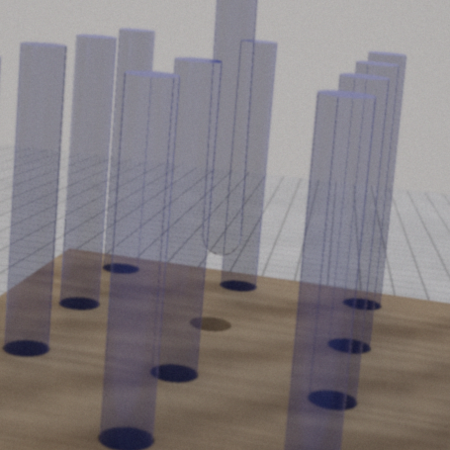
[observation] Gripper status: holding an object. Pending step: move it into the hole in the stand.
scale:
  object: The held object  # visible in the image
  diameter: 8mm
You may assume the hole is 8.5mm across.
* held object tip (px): (220, 254)
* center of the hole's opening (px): (210, 324)
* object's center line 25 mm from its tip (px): (228, 134)
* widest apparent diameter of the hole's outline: 42 px
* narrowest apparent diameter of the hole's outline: 14 px
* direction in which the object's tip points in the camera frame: [-0.06, 0.98, 0.17]
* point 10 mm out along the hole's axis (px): (214, 275)
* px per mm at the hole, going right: 5.0
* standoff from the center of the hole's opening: 13 mm
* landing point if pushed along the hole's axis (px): (215, 314)

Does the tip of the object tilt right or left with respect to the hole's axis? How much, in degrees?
1° right

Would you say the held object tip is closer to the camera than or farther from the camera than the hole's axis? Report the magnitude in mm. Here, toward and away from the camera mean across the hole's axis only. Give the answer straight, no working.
6 mm farther

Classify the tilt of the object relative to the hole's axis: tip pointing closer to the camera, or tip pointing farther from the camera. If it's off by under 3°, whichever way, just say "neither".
neither

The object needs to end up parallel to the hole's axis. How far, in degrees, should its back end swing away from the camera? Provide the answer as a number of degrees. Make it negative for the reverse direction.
2
